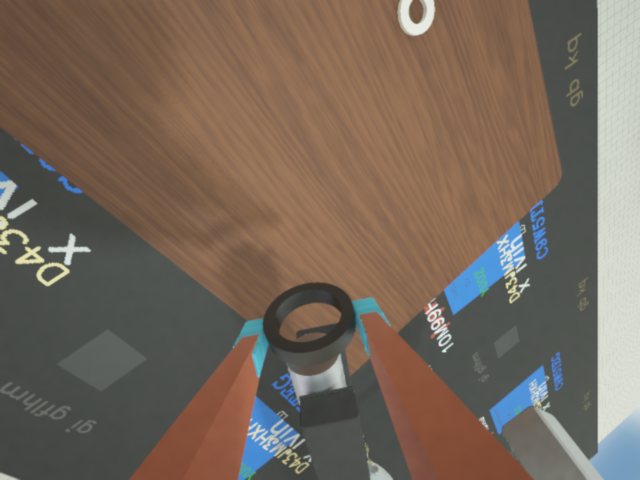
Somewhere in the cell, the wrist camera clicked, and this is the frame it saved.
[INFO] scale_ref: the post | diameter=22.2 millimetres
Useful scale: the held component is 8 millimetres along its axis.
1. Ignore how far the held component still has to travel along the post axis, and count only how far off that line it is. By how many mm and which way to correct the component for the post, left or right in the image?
2 mm left

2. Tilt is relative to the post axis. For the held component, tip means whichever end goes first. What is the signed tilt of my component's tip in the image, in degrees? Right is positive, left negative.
2°

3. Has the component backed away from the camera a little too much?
Yes

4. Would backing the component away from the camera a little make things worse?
Yes

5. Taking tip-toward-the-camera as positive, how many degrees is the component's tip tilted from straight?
-5 degrees

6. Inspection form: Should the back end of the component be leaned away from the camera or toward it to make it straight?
The back end should be leaned 5° away from the camera.

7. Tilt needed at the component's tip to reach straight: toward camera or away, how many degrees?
Toward, 5°
